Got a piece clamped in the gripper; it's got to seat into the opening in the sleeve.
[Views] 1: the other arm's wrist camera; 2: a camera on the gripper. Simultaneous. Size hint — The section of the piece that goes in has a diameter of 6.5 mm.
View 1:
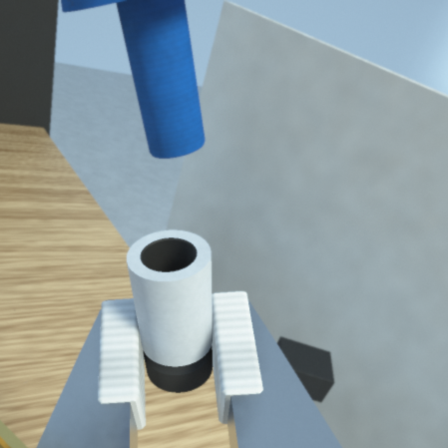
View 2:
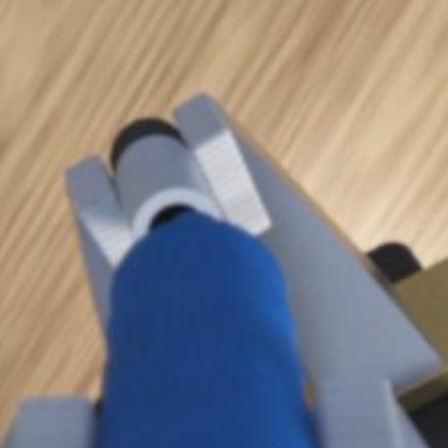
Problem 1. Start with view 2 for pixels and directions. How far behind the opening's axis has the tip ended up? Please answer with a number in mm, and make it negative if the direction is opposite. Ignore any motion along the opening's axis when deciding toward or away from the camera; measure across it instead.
-5

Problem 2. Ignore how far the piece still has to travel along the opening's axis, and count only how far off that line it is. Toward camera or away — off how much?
5 mm toward the camera.

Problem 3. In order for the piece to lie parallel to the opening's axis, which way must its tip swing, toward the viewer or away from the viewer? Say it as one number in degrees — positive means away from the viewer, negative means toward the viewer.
-7

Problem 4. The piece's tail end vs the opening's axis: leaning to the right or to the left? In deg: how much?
Left, 8°

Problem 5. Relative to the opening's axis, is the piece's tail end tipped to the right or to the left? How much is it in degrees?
Left, 8°
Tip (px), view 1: (177, 148)
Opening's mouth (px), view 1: (168, 254)
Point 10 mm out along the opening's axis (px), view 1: (161, 180)
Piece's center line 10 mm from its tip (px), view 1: (158, 46)
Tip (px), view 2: (194, 238)
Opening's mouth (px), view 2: (176, 231)
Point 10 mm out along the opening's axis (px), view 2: (192, 273)
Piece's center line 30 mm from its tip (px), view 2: (203, 389)
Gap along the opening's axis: 11 mm
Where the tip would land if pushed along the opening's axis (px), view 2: (176, 192)
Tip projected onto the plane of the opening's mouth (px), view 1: (183, 233)
